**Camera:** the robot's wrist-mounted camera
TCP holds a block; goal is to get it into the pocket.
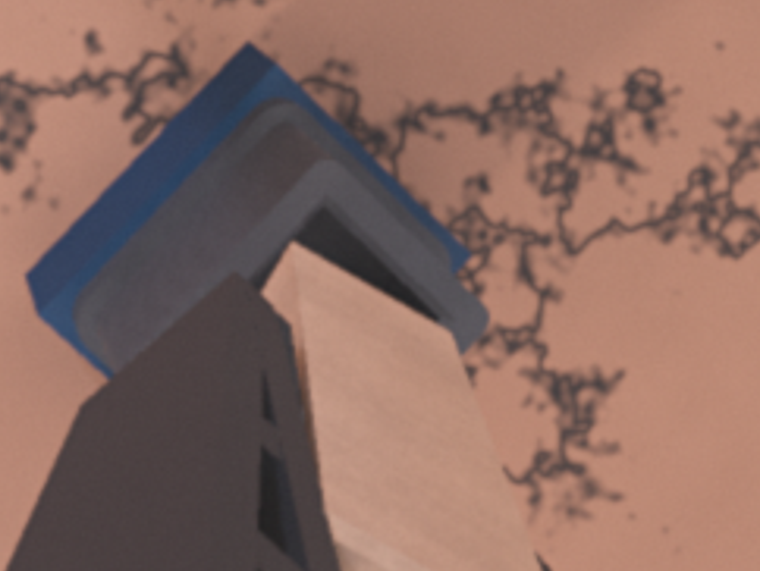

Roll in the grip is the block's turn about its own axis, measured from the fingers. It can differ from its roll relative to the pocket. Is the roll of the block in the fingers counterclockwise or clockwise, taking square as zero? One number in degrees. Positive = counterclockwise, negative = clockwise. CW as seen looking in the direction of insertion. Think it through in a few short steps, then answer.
Across its tip, its midline runs from (241, 344) to (380, 424)
Square in the fingers, that would run from (254, 327) to (367, 441)
So it's rolled about 16° counterclockwise
=> +16
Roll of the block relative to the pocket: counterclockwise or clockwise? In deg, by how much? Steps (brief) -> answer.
Across its tip, its midline runs from (241, 344) to (380, 424)
Matched to the pocket, that would run from (254, 327) to (367, 440)
So it's rolled about 15° counterclockwise
=> counterclockwise, 15 degrees
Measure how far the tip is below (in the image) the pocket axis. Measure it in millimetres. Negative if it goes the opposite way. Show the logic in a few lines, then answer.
Tip at (310, 384), pocket at (308, 349)
Gap along the axis ≈ 13.3 mm
Pushed straight in, it lands at (276, 336)
Its miss has a component of 15.2 px up in the image
Scale that way ≈ 9.26 px/mm
Offset = 15.2 / 9.26 = 1.6 mm
=> -1.6
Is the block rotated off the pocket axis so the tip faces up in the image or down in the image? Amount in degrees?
down, 1 degree
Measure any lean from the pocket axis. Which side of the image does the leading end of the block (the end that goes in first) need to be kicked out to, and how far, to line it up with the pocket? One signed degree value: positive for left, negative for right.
13°
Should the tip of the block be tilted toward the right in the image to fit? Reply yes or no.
no
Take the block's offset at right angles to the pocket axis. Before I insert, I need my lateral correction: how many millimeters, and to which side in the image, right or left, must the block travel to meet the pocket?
3.5 mm, right
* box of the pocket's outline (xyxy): [168, 208, 444, 488]
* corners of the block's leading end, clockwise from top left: (295, 252), (435, 332), (326, 515), (187, 435)
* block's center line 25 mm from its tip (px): (325, 496)
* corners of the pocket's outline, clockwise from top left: (326, 208), (444, 321), (290, 488), (168, 377)
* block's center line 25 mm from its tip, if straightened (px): (392, 498)
